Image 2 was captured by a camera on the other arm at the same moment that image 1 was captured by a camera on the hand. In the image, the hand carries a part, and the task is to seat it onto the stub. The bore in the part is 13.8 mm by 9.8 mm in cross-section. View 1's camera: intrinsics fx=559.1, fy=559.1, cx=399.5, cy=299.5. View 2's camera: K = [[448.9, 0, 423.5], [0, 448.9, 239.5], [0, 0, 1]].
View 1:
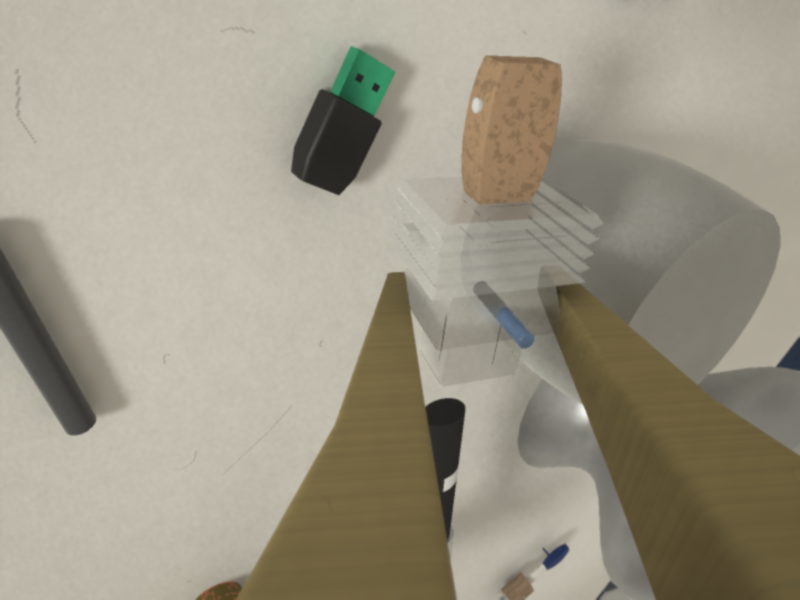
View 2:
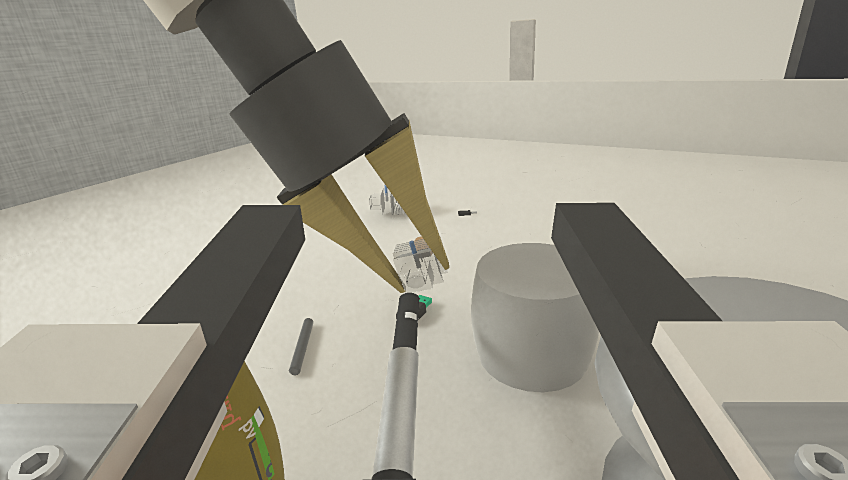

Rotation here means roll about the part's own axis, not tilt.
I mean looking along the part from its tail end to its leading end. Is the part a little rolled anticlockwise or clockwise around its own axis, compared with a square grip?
anticlockwise

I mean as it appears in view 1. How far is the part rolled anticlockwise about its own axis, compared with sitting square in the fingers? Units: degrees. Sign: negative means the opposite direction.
16

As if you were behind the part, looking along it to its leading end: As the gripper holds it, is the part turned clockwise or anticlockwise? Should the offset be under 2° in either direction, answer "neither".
anticlockwise

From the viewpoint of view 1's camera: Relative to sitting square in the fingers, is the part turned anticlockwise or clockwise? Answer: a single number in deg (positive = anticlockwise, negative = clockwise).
16
